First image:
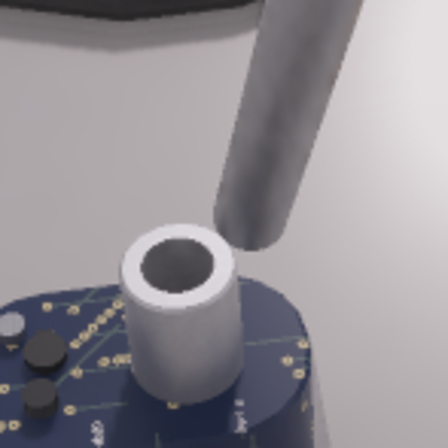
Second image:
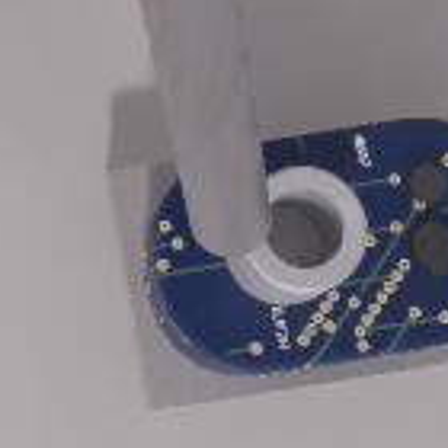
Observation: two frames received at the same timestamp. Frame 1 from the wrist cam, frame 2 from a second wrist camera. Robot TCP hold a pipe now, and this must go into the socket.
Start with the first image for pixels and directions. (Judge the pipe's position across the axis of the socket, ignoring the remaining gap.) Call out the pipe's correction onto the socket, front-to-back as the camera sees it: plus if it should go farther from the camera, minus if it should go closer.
+0.9 mm
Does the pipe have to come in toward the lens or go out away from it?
out
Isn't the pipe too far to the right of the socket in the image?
Yes
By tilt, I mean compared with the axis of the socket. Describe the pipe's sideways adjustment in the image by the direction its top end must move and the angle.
Left, 7°
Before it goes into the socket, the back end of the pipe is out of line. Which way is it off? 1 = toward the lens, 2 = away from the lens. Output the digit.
1
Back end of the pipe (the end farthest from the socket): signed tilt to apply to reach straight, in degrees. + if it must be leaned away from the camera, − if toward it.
21°
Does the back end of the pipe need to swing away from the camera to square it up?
Yes
